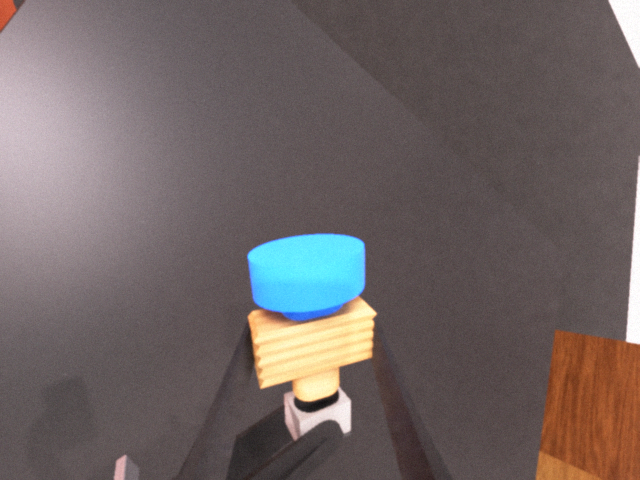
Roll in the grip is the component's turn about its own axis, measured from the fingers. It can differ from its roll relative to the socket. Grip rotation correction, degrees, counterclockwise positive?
-18°
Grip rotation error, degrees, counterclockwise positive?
+18°
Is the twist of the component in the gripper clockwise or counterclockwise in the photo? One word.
counterclockwise
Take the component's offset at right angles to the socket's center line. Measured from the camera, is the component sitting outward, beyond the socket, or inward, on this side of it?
Inward
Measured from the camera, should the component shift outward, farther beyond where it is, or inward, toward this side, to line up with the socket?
Outward
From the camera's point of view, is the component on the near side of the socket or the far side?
The near side.
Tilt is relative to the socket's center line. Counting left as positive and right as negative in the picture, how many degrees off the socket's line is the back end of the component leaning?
2°
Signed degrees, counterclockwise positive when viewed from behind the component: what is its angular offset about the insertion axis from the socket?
-8
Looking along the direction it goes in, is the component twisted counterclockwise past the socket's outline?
No.
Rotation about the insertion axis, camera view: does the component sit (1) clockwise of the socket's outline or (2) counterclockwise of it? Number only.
1
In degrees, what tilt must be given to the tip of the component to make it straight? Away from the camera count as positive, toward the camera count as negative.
-3°
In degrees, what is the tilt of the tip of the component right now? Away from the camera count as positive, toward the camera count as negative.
+3°
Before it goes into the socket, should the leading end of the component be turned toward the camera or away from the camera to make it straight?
toward
